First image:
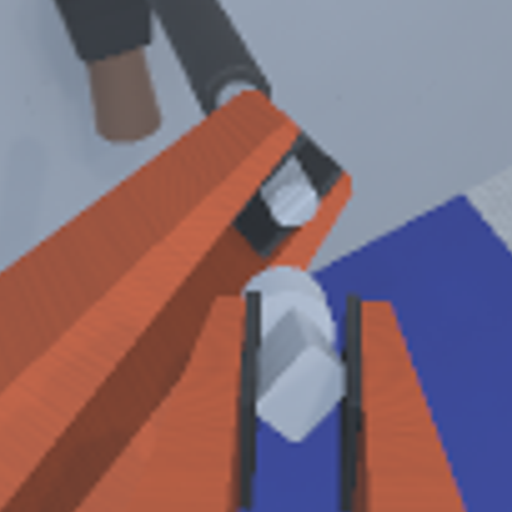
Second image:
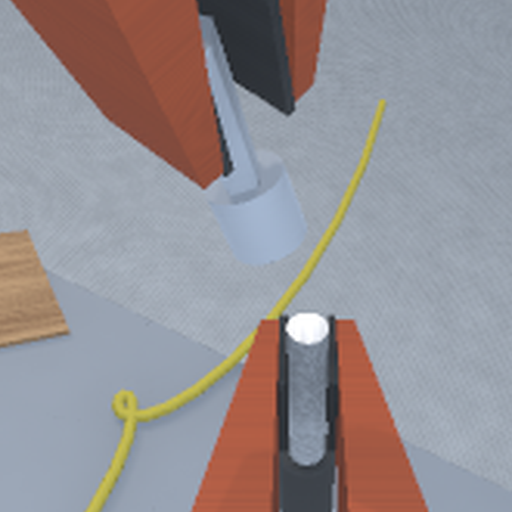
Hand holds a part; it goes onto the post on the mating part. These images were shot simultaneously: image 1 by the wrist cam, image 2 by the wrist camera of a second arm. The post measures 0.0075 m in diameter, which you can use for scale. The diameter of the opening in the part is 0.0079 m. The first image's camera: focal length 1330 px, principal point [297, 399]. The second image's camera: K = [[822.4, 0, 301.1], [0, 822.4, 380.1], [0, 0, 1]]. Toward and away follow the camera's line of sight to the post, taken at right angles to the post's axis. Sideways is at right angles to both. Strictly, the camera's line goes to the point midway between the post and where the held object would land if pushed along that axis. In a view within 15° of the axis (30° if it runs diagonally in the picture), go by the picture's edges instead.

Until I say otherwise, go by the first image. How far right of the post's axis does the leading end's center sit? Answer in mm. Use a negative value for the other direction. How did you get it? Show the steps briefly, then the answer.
Leading end at [282, 307], post at [295, 205]
Gap along the axis ≈ 27.1 mm
Pushed straight on, it lands at [238, 213]
Its miss has a component of 54.2 px left
Scale that way ≈ 6.52 px/mm
Offset = 54.2 / 6.52 = 8.3 mm
Answer: -8.3

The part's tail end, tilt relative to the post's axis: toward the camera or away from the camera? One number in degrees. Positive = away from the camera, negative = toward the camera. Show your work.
If it were straight, the part would be seen about 36° from end-on
It's seen about 19° from end-on
Its tail end leans 36 - 19 = 17° toward the camera, so its leading end points away from the camera
Answer: -17

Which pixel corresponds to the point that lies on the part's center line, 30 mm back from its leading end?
[302, 388]

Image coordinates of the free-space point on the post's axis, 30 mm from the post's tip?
[351, 308]

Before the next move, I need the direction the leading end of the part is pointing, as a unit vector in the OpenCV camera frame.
[-0.09, -0.38, 0.92]

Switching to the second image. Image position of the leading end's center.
[269, 238]

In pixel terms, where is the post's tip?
[308, 328]

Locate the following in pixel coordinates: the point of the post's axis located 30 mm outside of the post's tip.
[309, 193]

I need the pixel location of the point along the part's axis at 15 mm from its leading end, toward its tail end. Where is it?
[233, 154]

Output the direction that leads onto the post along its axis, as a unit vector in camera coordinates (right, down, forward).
[0.00, 0.62, 0.78]

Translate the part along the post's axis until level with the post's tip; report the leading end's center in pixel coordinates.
[274, 357]
